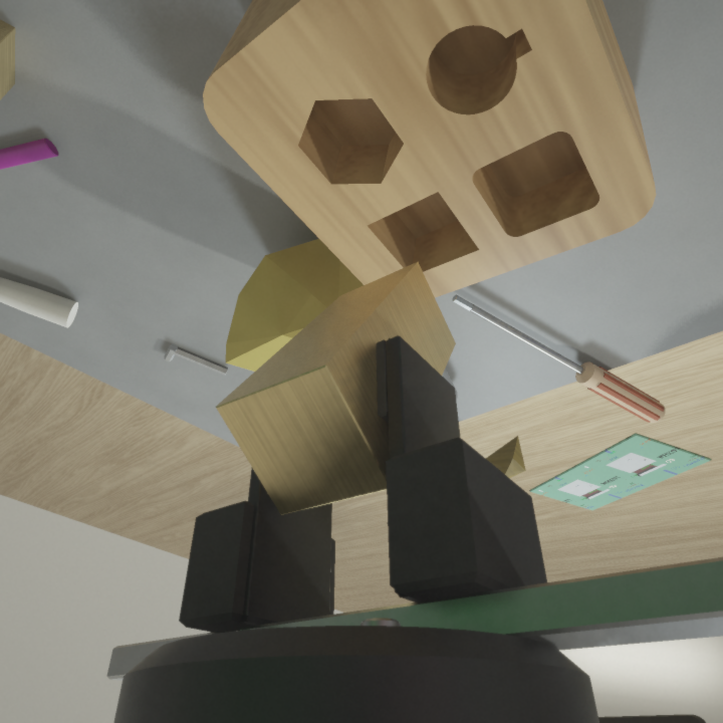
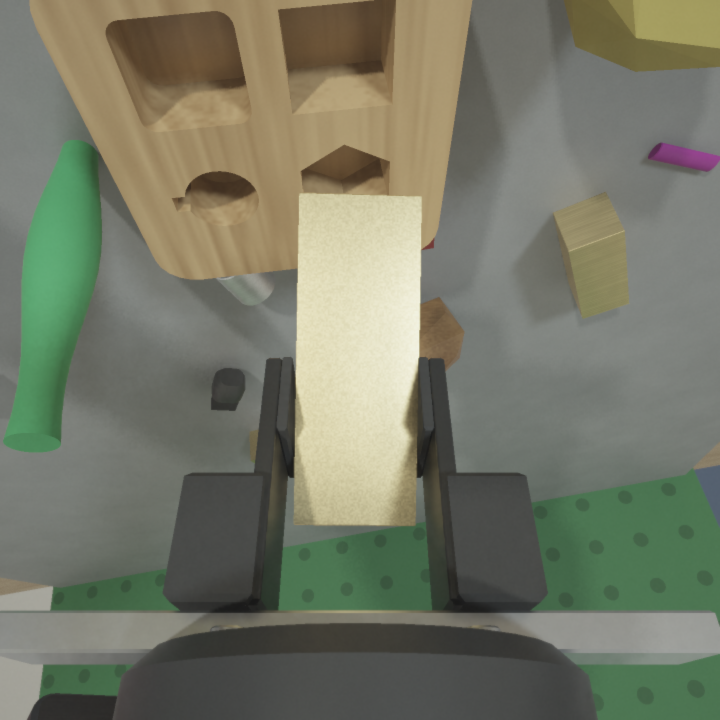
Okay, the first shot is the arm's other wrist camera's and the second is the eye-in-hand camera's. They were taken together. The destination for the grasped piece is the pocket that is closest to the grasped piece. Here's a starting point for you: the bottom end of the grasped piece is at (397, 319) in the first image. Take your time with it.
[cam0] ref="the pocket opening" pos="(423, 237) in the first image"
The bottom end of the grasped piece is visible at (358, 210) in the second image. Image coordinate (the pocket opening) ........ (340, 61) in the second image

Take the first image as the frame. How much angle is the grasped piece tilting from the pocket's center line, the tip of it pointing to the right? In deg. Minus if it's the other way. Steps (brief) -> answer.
Tip at (397, 319)
50 mm back along its center line: (332, 406)
If it were straight, that would be at (371, 493)
The difference has a component of 46.5 px to the left
At about 4.83 px/mm, that's 46.5 / 4.83 = 9.6 mm
Its tail end leans asin(9.6 / 50) = 11° that way, so its tip points to the right
Answer: 11

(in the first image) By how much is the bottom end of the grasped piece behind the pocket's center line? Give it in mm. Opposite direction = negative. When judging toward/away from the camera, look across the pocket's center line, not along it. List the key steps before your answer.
The first image: tip at (397, 319), pocket at (423, 237)
The second image: tip at (358, 210), pocket at (340, 61)
Let g be the gap along the axis, d the offset away from the first image's camera, and s the offset to the right in the first image
s ≈ -4.3 mm
In the first image it looks 21.8 mm out along the axis: 0.67 g + 0.74 d + 0.01 s = 21.8
In the second image it looks 28.5 mm out along the axis: 0.54 g - 0.59 d - 0.6 s = 28.5
Solving: g = 40.3 mm, d = -7.0 mm
Answer: -7.0

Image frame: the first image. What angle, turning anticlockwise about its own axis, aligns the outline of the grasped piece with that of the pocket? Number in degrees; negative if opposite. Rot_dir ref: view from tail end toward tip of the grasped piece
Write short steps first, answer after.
Across its tip, its midline runs from (378, 279) to (416, 357)
Matched to the pocket, that would run from (376, 279) to (417, 356)
So it's rolled about 2° clockwise
Answer: 2

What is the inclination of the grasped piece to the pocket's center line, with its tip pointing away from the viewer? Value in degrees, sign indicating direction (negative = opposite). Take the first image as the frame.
29
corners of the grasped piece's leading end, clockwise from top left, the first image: (340, 295), (418, 261), (456, 343), (378, 370)
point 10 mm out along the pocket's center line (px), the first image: (420, 260)
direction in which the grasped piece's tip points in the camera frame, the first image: [0.31, -0.41, 0.85]
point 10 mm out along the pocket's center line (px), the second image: (345, 87)
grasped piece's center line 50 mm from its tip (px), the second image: (354, 441)
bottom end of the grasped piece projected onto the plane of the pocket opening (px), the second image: (337, 93)
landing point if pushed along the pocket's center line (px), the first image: (412, 218)

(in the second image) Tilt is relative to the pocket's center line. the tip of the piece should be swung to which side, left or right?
left

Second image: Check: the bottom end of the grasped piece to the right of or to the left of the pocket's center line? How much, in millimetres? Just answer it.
left, 2.0 mm

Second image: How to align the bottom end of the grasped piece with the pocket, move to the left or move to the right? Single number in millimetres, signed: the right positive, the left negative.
2.0

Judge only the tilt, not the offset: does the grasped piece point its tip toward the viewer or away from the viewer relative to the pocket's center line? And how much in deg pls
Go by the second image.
toward, 29°

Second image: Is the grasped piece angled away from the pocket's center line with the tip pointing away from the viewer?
no
